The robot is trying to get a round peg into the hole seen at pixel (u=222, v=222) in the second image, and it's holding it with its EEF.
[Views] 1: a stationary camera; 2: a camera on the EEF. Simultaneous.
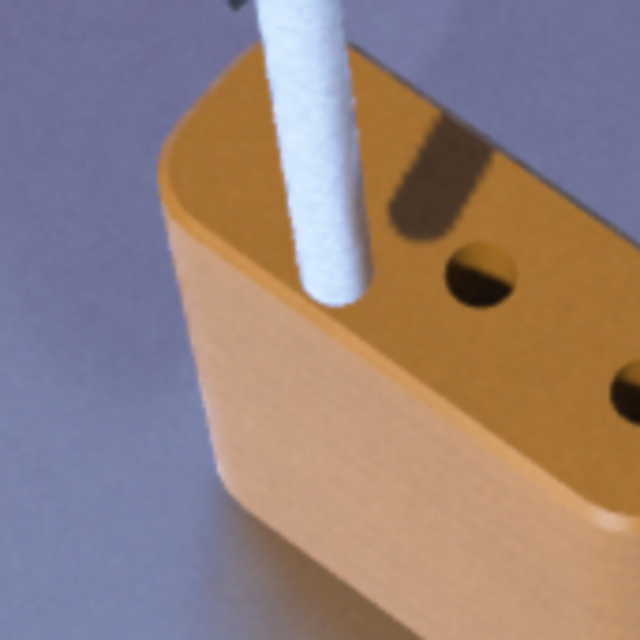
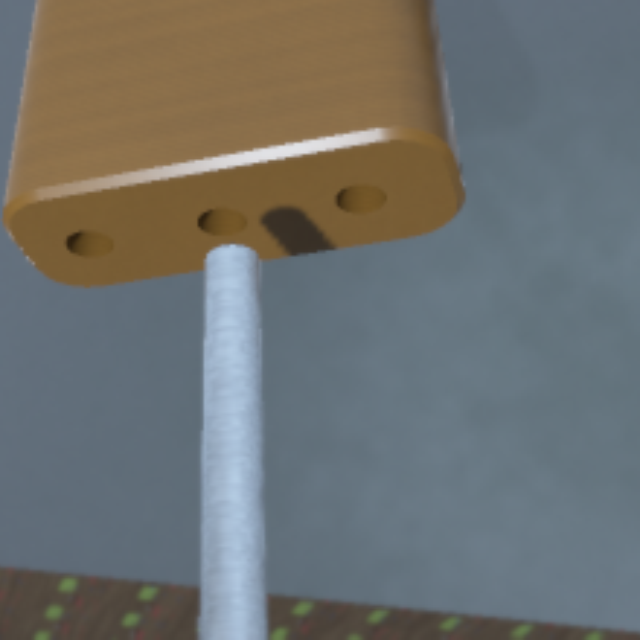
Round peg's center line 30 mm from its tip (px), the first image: [307, 63]
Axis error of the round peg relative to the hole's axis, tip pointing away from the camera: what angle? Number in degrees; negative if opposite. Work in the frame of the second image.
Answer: 0.3
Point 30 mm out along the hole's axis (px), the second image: [219, 492]
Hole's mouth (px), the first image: [480, 275]
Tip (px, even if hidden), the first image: [337, 274]
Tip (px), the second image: [232, 255]
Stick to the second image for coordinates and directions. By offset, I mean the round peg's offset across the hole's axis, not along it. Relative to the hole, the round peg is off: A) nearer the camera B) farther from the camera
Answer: A
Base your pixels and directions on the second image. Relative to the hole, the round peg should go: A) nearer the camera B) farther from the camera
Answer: B
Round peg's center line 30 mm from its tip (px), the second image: [233, 575]
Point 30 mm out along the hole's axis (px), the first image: [470, 74]
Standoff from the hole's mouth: 11.5 mm
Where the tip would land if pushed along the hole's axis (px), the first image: [346, 344]
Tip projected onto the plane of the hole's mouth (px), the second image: [232, 160]
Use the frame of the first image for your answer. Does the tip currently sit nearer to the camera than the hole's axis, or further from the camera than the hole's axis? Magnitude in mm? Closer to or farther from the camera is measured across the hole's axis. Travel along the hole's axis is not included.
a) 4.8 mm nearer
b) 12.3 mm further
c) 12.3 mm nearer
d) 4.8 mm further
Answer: a
